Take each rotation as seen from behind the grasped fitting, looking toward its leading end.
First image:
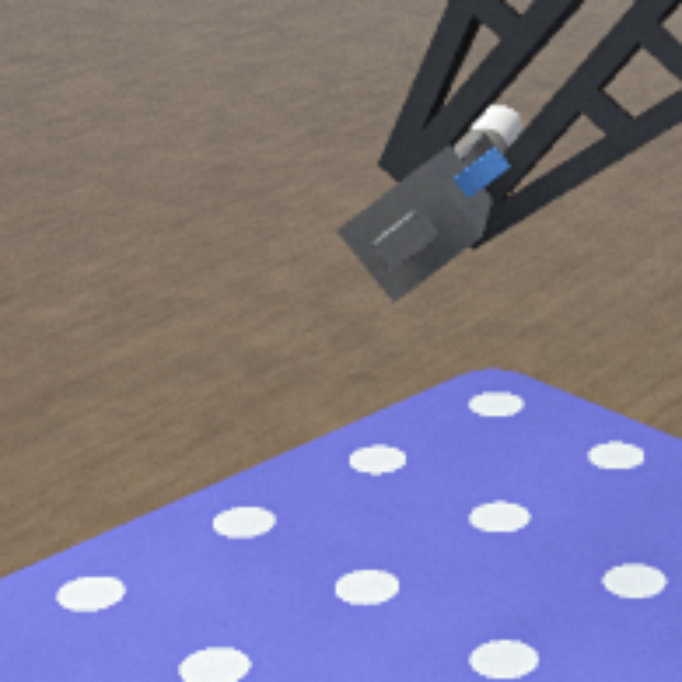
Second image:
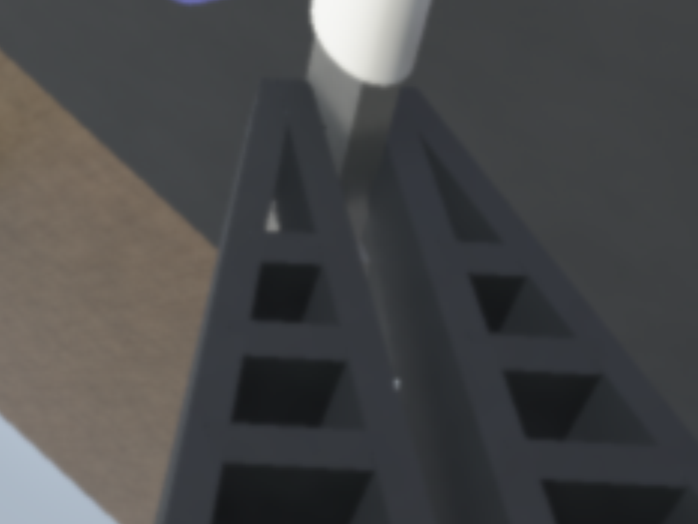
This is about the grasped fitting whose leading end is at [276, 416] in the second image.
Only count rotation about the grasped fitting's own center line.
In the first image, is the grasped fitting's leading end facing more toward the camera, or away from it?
toward

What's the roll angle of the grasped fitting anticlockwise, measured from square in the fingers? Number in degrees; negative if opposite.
11

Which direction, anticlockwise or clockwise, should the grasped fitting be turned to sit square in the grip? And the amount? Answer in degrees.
clockwise, 11°
